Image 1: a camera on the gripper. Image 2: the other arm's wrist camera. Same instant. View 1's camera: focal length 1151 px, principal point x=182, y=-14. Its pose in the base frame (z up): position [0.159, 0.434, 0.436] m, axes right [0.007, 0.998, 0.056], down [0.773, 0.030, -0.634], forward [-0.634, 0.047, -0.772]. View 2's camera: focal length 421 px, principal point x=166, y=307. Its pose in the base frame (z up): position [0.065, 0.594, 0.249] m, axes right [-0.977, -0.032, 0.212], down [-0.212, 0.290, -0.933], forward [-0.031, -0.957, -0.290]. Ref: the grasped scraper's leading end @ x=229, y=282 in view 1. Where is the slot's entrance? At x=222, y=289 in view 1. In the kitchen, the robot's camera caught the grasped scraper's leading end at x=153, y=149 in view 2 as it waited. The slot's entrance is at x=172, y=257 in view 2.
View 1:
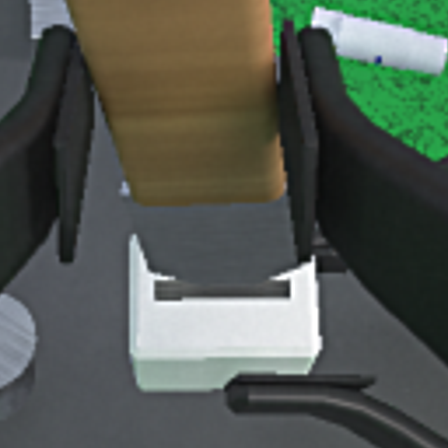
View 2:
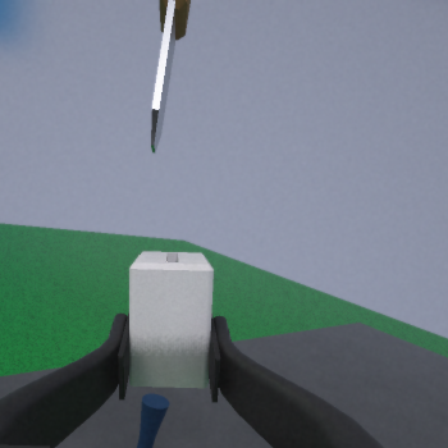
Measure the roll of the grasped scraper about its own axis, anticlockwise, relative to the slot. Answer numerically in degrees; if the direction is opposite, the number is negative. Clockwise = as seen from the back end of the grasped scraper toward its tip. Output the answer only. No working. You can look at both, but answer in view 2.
-1
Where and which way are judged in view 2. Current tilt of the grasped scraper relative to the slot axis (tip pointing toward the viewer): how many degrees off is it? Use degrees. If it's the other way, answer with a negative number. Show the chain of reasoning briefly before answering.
Tip at x=153, y=149
30 mm back along its center line: x=168, y=48
If it were straight, that would be at x=154, y=42
The difference has a component of 3.8 px away from the viewer
At about 1.24 px/mm, that's 3.8 / 1.24 = 3.1 mm
Its back end leans asin(3.1 / 30) = 6° that way, so its tip points toward the viewer
Answer: 6
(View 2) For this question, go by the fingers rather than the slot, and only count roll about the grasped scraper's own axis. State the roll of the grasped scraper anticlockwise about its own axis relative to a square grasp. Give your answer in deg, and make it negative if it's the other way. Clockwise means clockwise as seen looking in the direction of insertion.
0
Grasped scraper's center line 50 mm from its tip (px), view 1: x=199, y=140
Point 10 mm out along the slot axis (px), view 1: x=223, y=276
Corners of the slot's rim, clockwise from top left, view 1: x=153, y=280, x=290, y=279, x=291, y=298, x=153, y=300
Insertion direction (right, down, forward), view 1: [0.01, 0.47, 0.88]
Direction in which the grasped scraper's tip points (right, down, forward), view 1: [0.11, 0.59, 0.80]
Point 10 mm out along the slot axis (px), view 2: x=173, y=226
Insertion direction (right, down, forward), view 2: [-0.02, 0.97, 0.23]
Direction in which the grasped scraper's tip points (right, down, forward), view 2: [-0.16, 0.98, 0.12]
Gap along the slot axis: 33.8 mm
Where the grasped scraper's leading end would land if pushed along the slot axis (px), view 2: x=151, y=256
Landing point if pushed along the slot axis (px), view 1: x=224, y=325
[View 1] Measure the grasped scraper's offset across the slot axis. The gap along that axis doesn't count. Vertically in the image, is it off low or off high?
Low
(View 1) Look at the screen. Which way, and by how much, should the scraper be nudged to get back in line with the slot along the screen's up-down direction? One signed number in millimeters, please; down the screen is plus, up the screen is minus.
-6.9 mm
